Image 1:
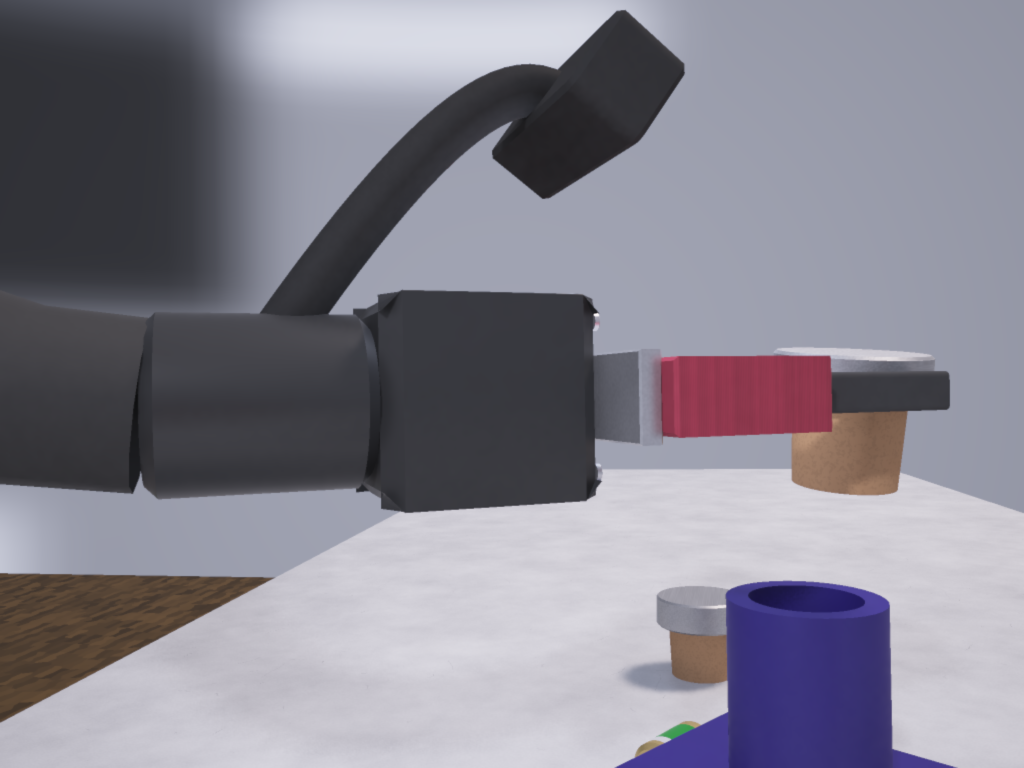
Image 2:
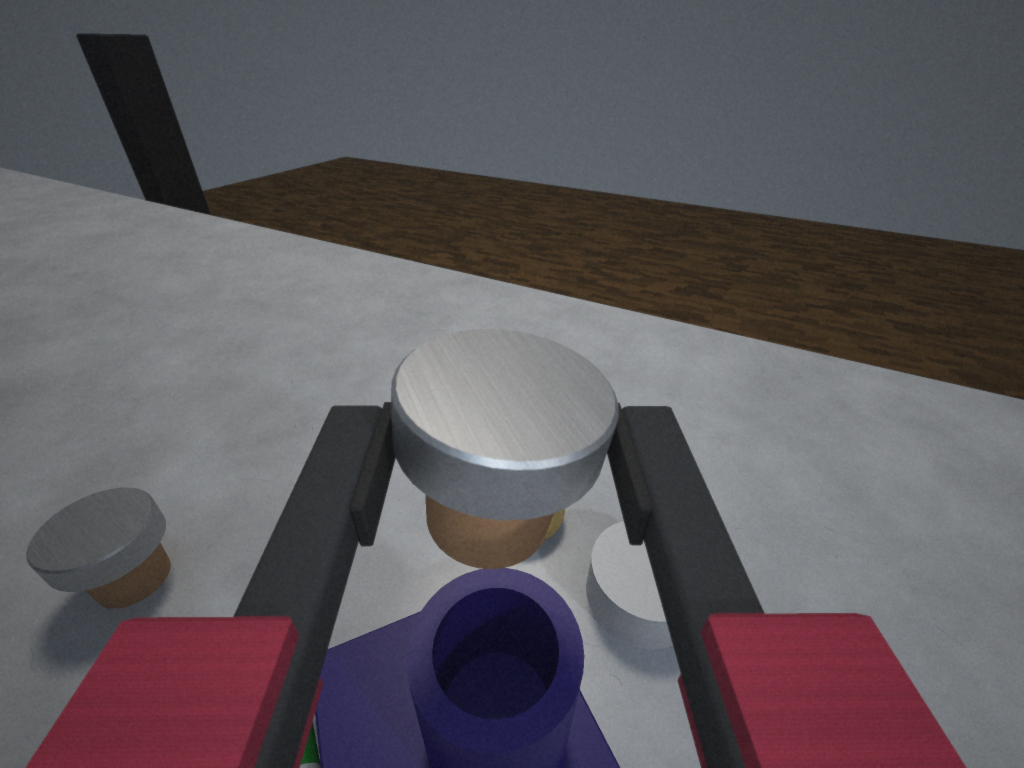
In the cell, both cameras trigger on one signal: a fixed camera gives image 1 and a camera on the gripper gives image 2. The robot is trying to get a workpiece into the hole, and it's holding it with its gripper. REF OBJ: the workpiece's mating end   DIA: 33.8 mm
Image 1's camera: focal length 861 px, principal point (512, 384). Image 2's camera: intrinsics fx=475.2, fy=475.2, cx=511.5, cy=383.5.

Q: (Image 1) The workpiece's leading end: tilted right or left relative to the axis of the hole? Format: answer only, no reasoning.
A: Left
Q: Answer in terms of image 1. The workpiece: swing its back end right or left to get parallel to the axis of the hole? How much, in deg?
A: Left, 4.2°
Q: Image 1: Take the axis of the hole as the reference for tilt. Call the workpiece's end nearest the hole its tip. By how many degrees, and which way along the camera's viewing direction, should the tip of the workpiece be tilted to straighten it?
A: 4.9° toward the camera
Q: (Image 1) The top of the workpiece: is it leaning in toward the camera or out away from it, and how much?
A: In toward the camera, 4.9 degrees
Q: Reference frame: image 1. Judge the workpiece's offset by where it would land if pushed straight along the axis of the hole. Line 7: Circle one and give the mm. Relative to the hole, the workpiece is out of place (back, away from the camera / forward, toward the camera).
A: Back, away from the camera, 12.6 mm
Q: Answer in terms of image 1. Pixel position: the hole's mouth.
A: (805, 598)
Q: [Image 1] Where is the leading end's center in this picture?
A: (843, 484)
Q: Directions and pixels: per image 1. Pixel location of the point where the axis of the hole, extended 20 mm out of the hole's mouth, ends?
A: (804, 533)
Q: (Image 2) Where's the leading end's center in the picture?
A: (488, 514)
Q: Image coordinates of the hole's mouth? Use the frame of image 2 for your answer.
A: (495, 646)
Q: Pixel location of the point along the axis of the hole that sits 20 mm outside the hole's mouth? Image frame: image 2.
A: (495, 607)
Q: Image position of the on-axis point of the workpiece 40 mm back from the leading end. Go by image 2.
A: (506, 392)
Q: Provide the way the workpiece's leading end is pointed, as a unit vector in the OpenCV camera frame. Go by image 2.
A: [-0.13, 0.81, 0.58]
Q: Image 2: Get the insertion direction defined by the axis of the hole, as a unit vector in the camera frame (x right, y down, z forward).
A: [-0.01, 0.81, 0.59]
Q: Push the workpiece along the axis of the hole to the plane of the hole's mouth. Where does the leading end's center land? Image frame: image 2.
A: (489, 587)
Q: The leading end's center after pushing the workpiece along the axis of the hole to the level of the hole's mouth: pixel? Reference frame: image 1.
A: (845, 591)
